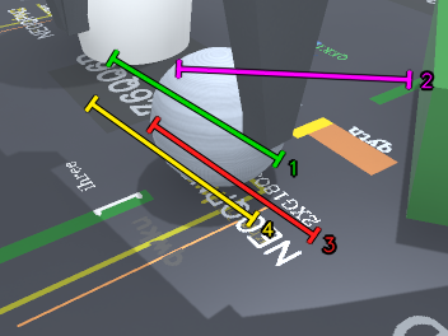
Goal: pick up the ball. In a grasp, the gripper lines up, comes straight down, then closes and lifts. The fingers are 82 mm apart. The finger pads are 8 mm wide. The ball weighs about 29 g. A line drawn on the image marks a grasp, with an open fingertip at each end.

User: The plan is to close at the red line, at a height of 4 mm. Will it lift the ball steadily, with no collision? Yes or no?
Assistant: Yes
